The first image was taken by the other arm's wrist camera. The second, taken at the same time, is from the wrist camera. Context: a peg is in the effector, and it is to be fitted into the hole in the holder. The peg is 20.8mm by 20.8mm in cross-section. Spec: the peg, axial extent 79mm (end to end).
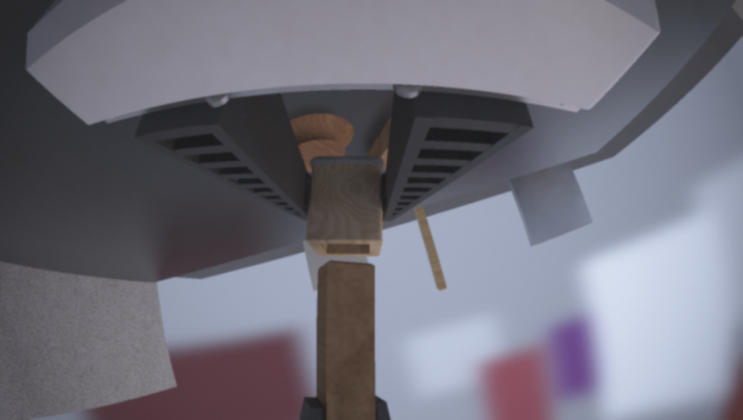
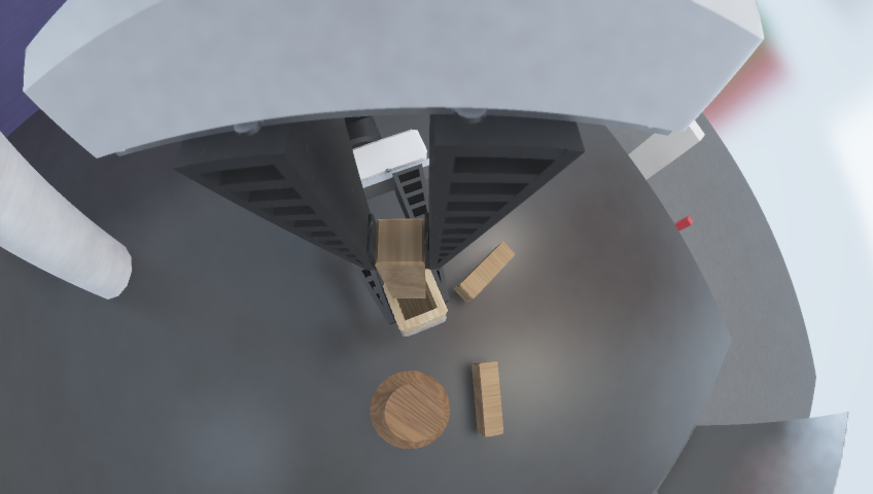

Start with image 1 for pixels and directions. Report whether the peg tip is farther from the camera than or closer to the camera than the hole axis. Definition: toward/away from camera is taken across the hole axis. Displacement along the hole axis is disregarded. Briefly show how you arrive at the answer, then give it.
Leading end at x=344, y=265, hole at x=346, y=249
Gap along the axis ≈ 9.4 mm
Pushed straight in, it lands at x=345, y=245
Its miss has a component of 4.2 px closer to the camera
Scale that way ≈ 0.47 px/mm
Offset = 4.2 / 0.47 = 8.9 mm
Answer: closer

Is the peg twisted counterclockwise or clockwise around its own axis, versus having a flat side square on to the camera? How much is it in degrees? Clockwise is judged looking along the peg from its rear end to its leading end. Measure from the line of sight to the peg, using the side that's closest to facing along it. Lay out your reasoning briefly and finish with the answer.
Across its leading end, its midline runs from x=325, y=263 to x=363, y=266
Square to the camera, that would run from x=324, y=264 to x=365, y=265
So it's rolled about 17° clockwise
Answer: clockwise, 17°

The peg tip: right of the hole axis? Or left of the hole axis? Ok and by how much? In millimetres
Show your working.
Leading end at x=344, y=265, hole at x=346, y=249
Gap along the axis ≈ 9.4 mm
Pushed straight in, it lands at x=345, y=245
Its miss has a component of 1.0 px left
Scale that way ≈ 2.09 px/mm
Offset = 1.0 / 2.09 = 0.5 mm
Answer: left, 0.5 mm

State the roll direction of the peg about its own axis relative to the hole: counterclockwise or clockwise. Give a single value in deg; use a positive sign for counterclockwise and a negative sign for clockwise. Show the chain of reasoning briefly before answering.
Across its leading end, its midline runs from x=325, y=263 to x=363, y=266
Matched to the hole, that would run from x=324, y=264 to x=365, y=265
So it's rolled about 21° clockwise
Answer: -21
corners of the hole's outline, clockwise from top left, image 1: x=319, y=243, x=369, y=243, x=369, y=254, x=326, y=253
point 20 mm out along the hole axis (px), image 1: x=345, y=289
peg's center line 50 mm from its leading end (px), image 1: x=344, y=374
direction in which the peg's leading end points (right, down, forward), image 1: [0.00, -0.93, 0.36]
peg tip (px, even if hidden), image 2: x=409, y=282
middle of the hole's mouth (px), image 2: x=414, y=298
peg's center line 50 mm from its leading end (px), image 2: x=404, y=260
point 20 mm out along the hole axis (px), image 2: x=413, y=292
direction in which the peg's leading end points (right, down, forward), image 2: [-0.03, 0.33, 0.94]
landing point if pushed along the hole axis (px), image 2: x=410, y=286
